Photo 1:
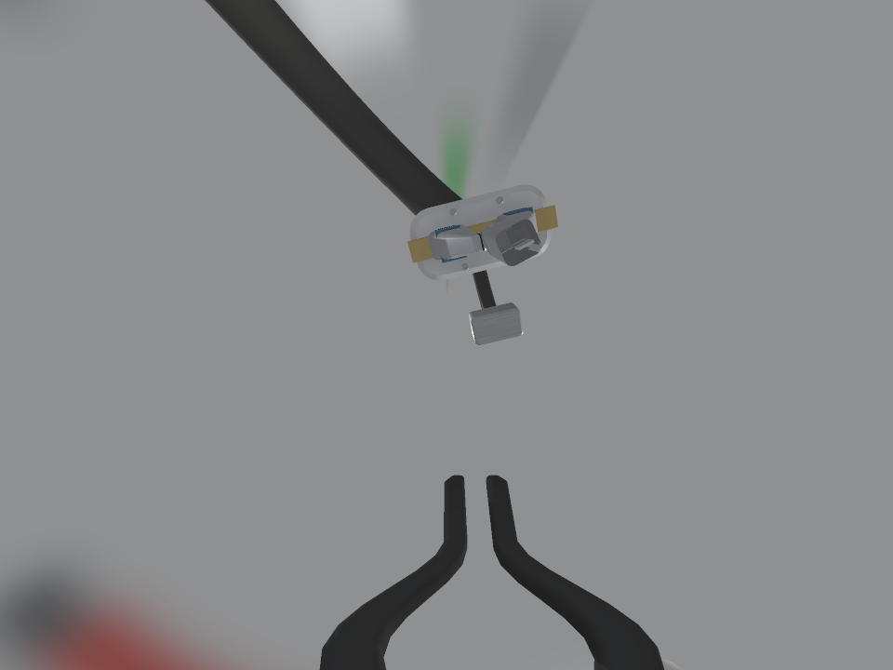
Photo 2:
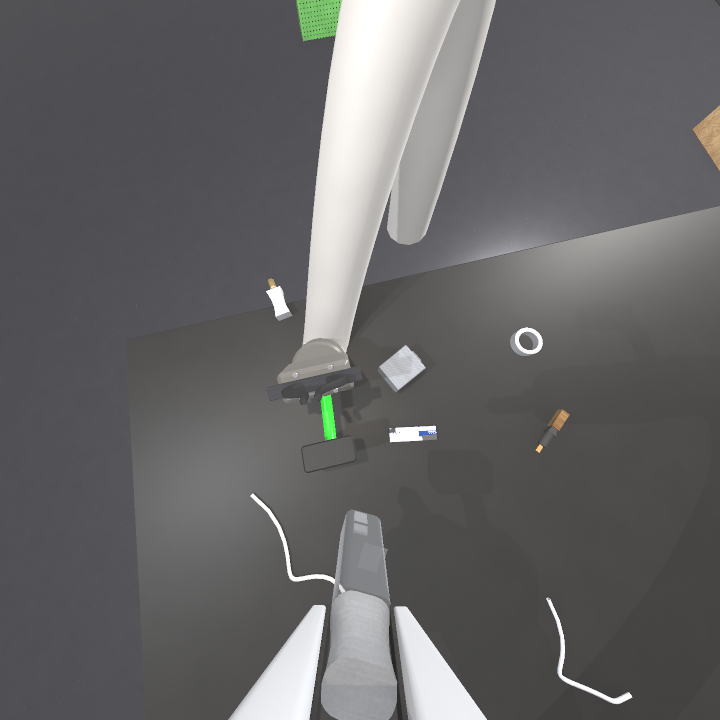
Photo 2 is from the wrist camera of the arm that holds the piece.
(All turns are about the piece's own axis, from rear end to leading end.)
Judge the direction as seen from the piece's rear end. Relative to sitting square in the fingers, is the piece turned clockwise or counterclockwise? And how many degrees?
clockwise, 15°
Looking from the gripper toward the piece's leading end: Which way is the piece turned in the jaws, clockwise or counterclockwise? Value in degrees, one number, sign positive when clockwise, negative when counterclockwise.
15
